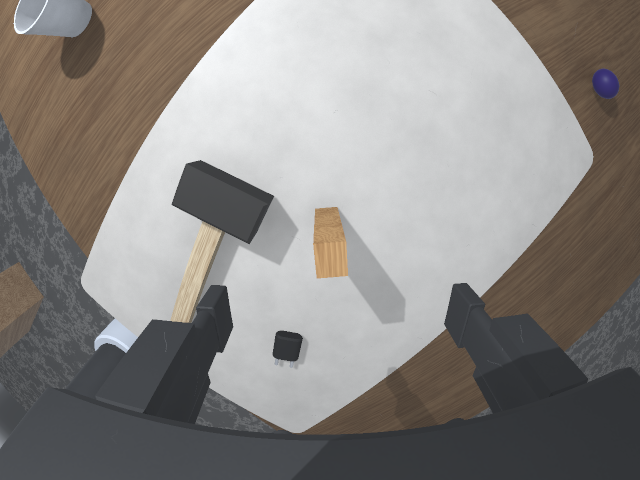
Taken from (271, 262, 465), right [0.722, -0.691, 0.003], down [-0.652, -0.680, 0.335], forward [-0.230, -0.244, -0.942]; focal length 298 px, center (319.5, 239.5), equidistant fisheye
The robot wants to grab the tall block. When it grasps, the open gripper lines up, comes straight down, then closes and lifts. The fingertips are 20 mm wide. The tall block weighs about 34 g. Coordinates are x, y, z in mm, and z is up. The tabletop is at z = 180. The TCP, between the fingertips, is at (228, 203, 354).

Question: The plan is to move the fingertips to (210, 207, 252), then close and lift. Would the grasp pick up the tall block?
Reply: Yes.
